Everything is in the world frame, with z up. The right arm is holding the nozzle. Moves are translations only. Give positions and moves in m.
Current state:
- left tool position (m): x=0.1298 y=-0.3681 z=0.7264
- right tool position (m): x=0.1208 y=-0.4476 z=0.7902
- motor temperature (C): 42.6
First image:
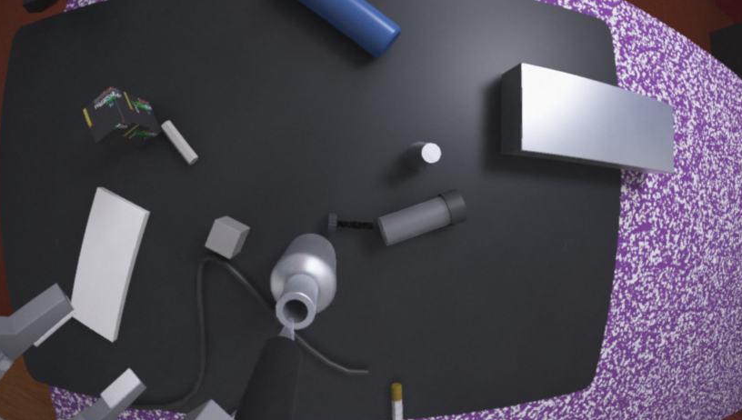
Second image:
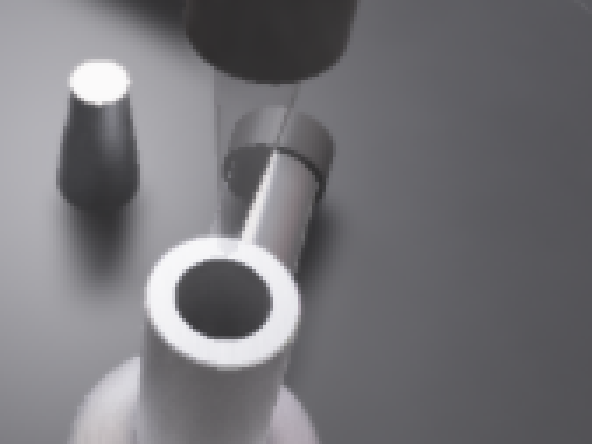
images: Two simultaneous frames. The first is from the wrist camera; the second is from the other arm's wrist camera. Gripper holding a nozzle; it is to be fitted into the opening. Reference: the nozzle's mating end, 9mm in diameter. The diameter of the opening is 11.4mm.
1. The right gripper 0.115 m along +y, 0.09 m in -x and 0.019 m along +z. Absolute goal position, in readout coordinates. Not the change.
x=0.0308 y=-0.3326 z=0.8092
